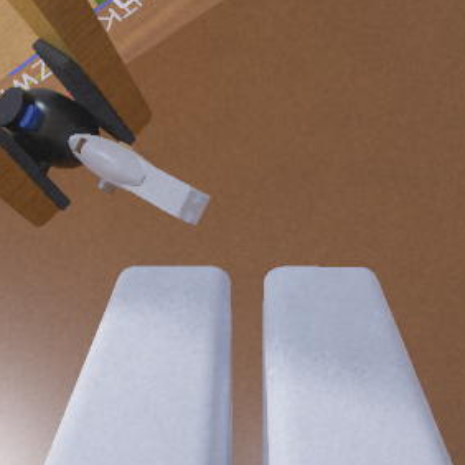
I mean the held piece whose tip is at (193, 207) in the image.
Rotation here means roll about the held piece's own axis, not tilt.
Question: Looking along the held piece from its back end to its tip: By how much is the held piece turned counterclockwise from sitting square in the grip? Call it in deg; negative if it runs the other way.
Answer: -18
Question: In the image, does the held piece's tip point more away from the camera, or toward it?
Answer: toward
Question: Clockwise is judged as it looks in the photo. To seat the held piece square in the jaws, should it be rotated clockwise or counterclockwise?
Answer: clockwise
